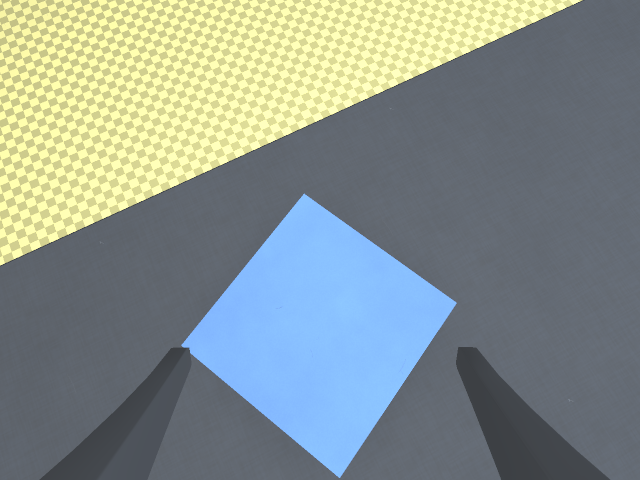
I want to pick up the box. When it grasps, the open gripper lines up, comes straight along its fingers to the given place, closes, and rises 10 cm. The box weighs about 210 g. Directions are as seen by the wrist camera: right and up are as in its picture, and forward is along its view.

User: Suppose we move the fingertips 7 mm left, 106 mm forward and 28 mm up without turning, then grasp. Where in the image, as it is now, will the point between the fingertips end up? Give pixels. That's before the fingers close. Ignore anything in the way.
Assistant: (309, 255)

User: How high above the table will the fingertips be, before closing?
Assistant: 71 mm

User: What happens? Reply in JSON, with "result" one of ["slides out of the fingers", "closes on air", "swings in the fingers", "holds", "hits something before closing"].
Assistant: {"result": "closes on air"}

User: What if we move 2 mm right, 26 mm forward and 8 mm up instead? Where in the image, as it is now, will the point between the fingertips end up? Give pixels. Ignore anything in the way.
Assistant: (327, 314)

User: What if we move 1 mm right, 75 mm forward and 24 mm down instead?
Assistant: (324, 360)
